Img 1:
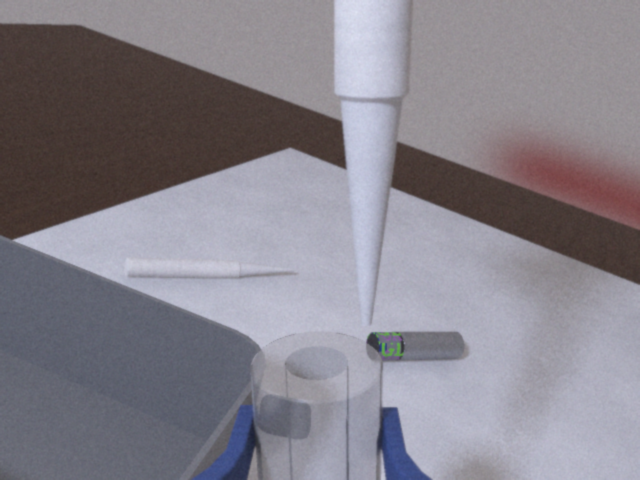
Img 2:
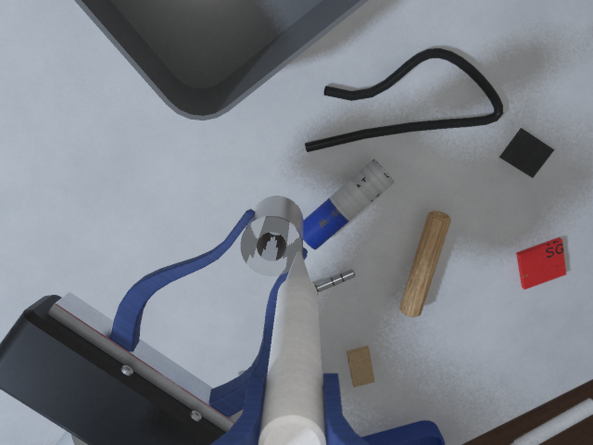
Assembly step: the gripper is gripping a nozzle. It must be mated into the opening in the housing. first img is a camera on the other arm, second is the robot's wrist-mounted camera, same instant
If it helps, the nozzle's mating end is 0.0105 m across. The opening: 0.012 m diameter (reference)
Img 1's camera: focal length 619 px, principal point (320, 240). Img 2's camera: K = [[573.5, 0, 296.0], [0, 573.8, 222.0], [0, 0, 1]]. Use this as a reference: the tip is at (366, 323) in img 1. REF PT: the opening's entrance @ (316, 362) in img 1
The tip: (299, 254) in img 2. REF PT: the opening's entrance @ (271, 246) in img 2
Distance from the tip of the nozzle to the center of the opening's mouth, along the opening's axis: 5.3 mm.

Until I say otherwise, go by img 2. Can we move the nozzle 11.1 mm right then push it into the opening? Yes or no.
No. That move goes the wrong way. Shift the nozzle 11.1 mm left. Then push it straight in.

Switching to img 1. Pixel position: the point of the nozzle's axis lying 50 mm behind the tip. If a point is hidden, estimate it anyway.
(372, 57)

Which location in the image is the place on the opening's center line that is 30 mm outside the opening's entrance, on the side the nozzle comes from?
(312, 212)

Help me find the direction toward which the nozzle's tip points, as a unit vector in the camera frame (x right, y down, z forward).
[0.01, 0.93, 0.36]

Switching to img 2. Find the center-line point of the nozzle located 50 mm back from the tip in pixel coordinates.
(297, 302)

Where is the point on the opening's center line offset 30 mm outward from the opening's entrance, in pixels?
(266, 269)

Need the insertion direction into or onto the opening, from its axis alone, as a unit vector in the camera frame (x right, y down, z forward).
[0.02, -0.22, 0.98]

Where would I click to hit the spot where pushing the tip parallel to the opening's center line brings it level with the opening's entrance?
(299, 250)

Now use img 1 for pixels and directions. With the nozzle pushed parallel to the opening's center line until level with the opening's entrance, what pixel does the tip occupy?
(366, 347)
